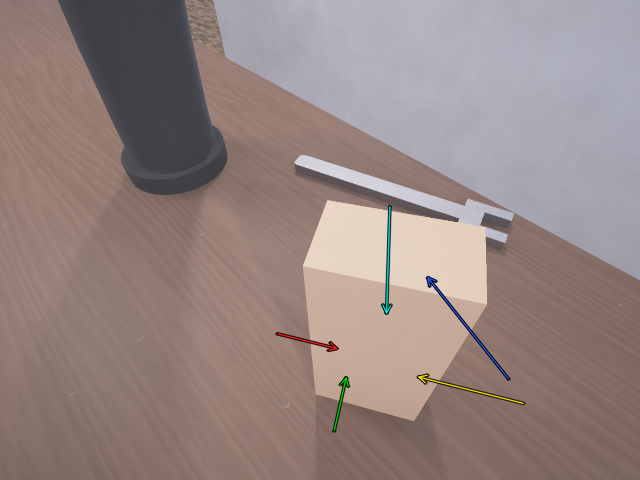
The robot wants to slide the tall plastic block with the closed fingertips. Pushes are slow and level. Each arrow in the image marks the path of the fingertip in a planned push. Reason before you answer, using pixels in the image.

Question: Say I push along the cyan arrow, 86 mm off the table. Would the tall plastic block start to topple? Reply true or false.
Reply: Center of mass: (378, 331)
Path: (389, 206) to (386, 312)
The push is 86 mm up, and the edge of the base is 15 mm past the center of mass.
Tipping takes table friction over about 0.2, and most tables have more.
Answer: true
